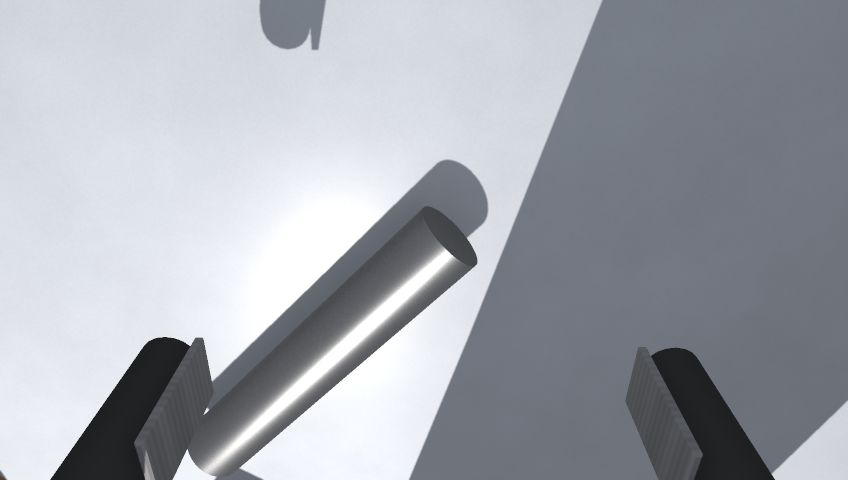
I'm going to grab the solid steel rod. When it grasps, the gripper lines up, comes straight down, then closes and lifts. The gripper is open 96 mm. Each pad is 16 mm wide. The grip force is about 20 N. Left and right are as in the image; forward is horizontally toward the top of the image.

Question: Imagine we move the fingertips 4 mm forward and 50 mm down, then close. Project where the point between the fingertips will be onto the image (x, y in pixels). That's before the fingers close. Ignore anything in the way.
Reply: (422, 247)

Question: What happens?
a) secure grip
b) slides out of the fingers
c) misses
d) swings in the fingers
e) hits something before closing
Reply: c
